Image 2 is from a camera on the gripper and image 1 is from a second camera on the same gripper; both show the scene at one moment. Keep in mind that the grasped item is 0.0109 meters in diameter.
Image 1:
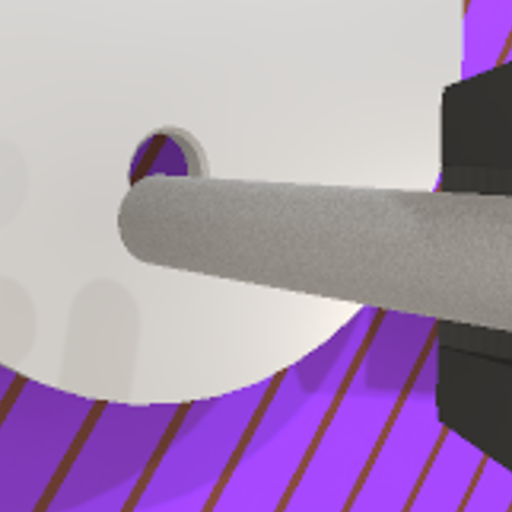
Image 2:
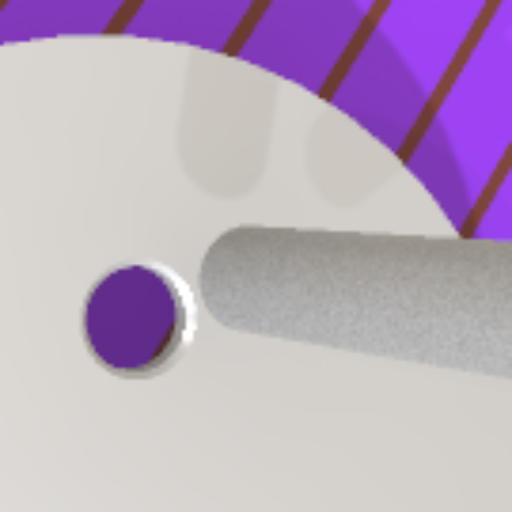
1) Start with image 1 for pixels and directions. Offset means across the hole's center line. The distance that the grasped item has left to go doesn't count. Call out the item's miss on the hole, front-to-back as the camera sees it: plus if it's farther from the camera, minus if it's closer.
-7.7 mm

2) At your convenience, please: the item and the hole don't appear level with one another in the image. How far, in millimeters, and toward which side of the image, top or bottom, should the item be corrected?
Toward the top, 5.6 mm

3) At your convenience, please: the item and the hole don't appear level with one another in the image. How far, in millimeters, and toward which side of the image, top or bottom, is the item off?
Toward the bottom, 5.6 mm

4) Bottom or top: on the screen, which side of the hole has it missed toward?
bottom

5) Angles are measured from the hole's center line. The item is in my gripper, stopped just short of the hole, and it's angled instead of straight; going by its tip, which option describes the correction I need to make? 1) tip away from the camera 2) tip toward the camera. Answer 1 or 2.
2

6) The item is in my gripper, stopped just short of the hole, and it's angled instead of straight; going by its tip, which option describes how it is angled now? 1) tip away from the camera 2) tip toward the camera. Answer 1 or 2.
1

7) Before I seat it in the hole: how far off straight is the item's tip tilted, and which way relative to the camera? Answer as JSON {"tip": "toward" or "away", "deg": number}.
{"tip": "away", "deg": 6}
